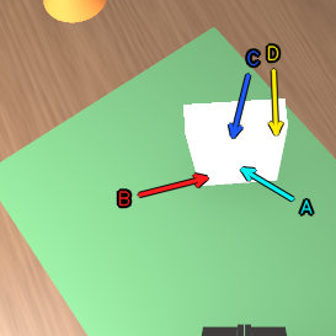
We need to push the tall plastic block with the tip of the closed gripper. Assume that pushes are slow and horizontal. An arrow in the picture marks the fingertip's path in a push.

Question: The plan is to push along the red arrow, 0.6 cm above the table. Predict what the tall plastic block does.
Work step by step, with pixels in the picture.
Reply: The push goes from [139, 194] to [205, 178].
In the picture, it goes mostly right.
The center of mass is at [236, 147]. Projected to the push's height, it's at [237, 169].
The push's line passes through the center of mass.
Pushing right, through the center of mass, slides it with almost no turn.
Answer: It slides along with almost no turn.
